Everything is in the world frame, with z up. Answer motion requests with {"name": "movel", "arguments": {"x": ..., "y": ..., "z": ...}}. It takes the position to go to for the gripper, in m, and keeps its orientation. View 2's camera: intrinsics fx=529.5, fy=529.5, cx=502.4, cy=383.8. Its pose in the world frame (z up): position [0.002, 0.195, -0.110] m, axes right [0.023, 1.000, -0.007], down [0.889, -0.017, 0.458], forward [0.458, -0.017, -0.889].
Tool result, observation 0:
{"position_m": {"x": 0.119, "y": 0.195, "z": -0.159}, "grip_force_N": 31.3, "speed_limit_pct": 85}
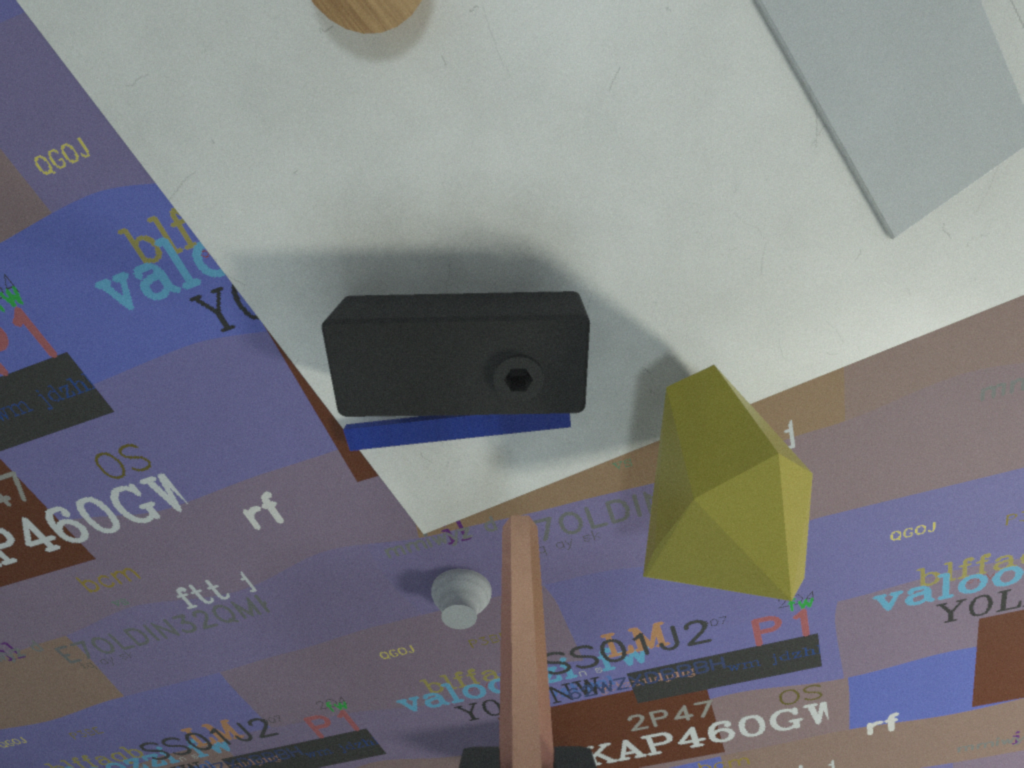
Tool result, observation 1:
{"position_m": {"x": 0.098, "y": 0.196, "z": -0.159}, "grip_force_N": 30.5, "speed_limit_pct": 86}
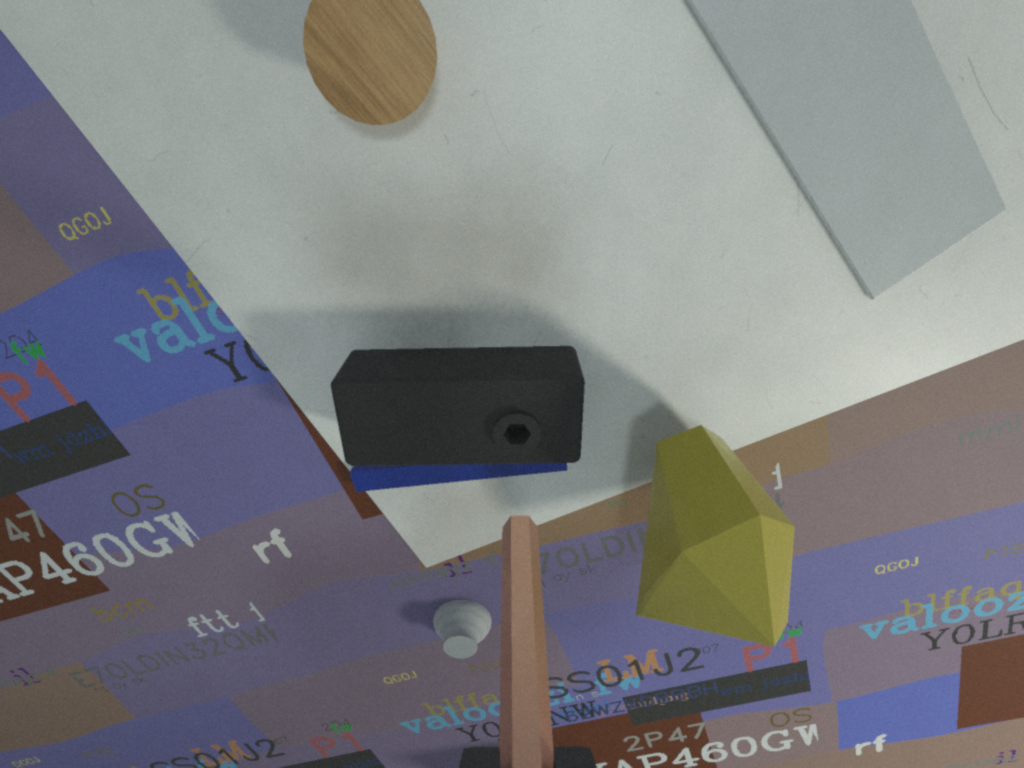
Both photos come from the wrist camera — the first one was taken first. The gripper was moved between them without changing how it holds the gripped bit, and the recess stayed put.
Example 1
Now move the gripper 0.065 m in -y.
{"name": "movel", "arguments": {"x": 0.098, "y": 0.131, "z": -0.159}}
